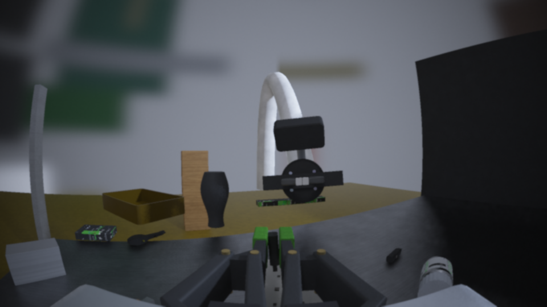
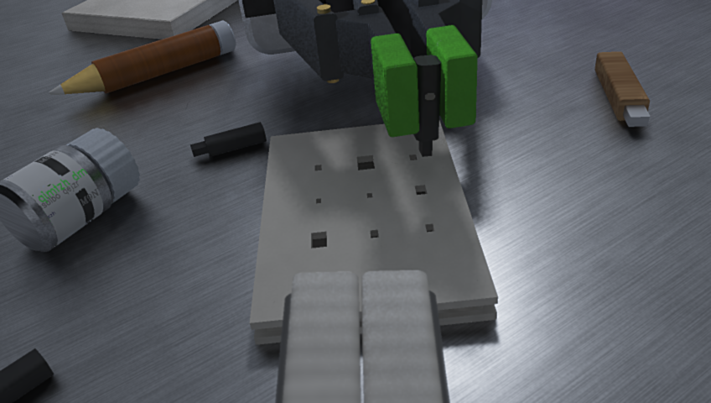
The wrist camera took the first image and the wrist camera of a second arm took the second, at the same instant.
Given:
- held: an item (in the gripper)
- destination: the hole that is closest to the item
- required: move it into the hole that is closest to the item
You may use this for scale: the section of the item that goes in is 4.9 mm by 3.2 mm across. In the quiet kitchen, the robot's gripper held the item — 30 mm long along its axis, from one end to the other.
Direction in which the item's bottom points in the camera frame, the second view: [0.04, 0.84, 0.54]
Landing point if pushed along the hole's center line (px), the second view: (426, 193)
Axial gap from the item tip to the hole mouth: 15.8 mm
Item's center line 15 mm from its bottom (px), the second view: (426, 108)
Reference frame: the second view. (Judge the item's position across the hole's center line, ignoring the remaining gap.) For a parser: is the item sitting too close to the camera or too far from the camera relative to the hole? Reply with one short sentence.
It is too close to the camera.
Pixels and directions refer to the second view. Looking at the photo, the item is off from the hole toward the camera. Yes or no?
Yes
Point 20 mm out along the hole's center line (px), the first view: (277, 266)
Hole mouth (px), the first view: (276, 289)
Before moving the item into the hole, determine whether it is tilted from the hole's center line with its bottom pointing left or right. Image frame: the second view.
Left
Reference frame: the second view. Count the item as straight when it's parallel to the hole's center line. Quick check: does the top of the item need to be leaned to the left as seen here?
Yes.
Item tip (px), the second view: (425, 152)
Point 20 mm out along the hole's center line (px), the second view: (418, 137)
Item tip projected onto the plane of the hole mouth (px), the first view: (275, 287)
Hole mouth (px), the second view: (420, 189)
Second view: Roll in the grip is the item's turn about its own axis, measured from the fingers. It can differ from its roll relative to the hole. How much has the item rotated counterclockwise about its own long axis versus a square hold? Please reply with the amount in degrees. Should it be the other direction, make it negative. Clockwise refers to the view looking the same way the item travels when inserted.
0.1
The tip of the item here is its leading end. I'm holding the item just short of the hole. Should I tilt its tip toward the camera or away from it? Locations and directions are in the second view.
Away from the camera.
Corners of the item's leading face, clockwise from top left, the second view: (418, 149), (428, 148), (432, 156), (422, 157)
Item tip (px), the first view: (275, 269)
